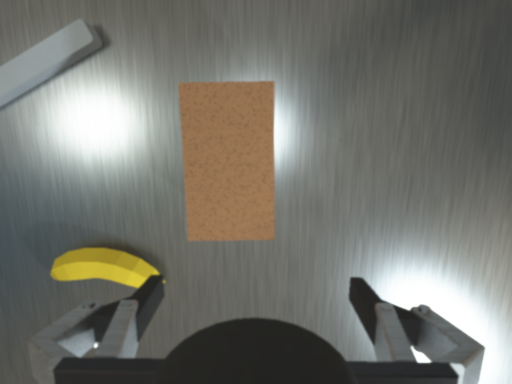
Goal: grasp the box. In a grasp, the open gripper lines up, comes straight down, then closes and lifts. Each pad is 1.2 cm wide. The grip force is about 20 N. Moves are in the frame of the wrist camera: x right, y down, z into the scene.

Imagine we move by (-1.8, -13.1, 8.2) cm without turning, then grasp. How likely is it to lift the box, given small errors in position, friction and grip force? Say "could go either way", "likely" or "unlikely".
could go either way

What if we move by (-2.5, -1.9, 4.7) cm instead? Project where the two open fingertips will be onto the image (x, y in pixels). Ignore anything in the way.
(146, 233) and (288, 235)

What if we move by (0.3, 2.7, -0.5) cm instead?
(166, 346) and (358, 348)

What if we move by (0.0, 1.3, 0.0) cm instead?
(163, 312) and (349, 314)
